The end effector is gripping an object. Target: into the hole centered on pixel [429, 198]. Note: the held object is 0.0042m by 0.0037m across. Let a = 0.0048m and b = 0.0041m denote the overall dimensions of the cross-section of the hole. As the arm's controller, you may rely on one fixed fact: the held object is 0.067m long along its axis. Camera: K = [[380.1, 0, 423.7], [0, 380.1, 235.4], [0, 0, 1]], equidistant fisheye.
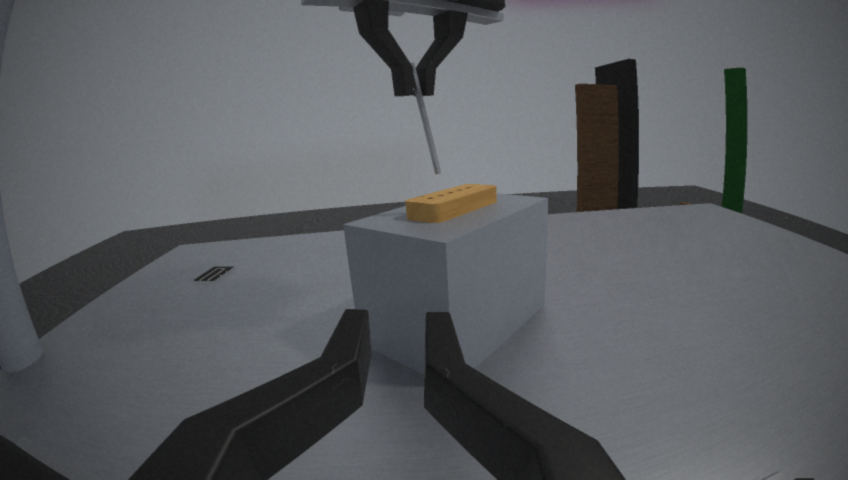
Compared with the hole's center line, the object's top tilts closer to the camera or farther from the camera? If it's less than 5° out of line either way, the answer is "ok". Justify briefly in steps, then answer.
If it were straight, the object would be seen about 83° from end-on
It's seen about 72° from end-on
Its top leans 83 - 72 = 11° closer to the camera, so its lower end points farther from the camera
=> Closer
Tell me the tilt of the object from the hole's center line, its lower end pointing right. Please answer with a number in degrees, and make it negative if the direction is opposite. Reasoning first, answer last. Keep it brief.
Lower end at (438, 173)
50 mm back along its center line: (417, 91)
If it were straight, that would be at (432, 89)
The difference has a component of 14.7 px left
At about 1.76 px/mm, that's 14.7 / 1.76 = 8.4 mm
Its top leans asin(8.4 / 50) = 10° that way, so its lower end points right
=> 10
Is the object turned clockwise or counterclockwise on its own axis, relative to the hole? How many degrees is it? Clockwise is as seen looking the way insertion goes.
Can't tell exactly from this view: probably between 59° clockwise and 6° counterclockwise. I'd look again from closer, or from another side.
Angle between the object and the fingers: 15°
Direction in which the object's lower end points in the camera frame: [0.24, 0.86, 0.45]
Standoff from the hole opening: 13.5 mm
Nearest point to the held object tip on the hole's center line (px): (428, 175)
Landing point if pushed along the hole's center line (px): (439, 195)
